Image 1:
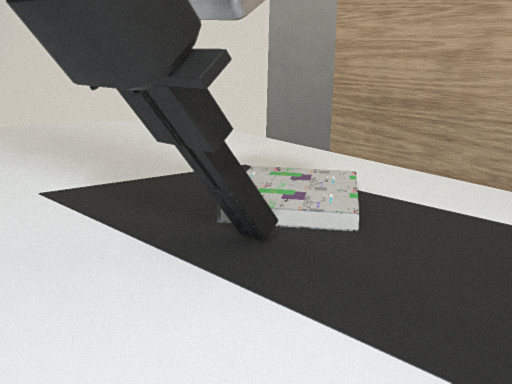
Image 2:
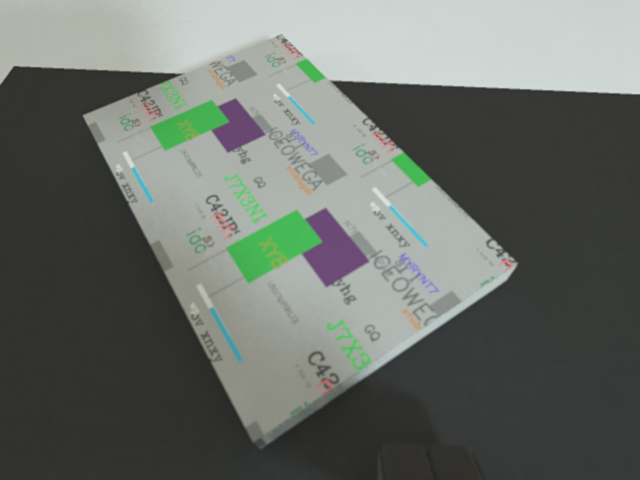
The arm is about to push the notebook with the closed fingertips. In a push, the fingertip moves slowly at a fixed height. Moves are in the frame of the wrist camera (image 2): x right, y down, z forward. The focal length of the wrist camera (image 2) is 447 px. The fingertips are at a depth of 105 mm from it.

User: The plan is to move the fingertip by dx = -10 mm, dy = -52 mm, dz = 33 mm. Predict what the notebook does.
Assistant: It slides, and turns counterclockwise by about 10° (seen from above).
